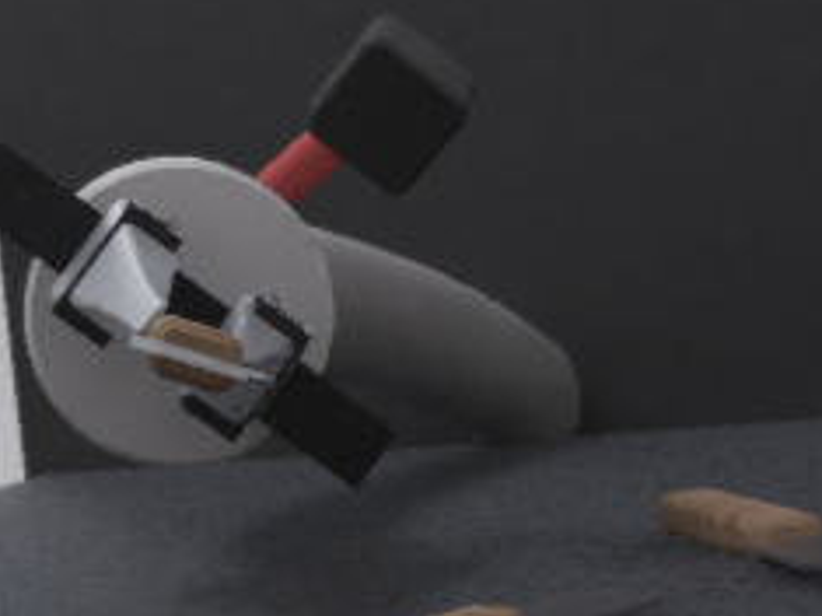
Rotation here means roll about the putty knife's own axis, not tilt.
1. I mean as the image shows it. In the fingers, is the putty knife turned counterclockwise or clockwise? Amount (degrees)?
Counterclockwise, 19°
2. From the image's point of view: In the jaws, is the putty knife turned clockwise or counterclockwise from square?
Counterclockwise
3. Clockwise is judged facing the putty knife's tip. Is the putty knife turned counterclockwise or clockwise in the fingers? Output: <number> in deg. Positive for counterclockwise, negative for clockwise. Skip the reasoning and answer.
19
